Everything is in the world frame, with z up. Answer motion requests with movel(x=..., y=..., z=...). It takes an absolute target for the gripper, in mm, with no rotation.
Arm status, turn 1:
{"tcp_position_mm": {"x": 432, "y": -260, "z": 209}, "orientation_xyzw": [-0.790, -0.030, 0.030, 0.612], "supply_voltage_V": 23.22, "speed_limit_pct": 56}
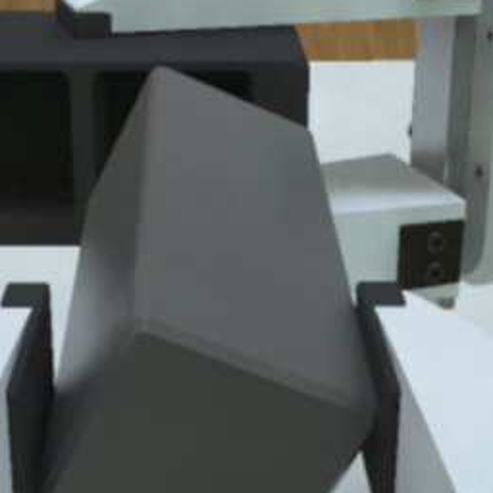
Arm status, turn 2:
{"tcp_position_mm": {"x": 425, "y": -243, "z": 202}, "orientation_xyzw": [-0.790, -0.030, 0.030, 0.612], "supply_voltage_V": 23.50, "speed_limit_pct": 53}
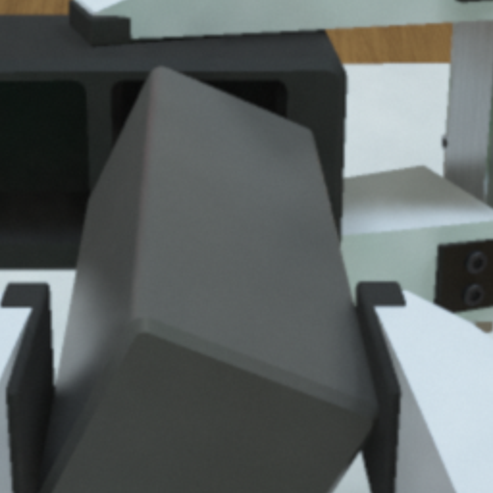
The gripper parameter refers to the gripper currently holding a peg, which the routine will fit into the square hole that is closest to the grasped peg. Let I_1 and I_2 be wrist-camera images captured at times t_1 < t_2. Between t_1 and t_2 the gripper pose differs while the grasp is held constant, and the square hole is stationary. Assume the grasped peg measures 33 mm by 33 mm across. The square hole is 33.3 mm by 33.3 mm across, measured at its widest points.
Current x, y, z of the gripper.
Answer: {"x": 425, "y": -243, "z": 202}
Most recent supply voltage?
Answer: 23.50 V
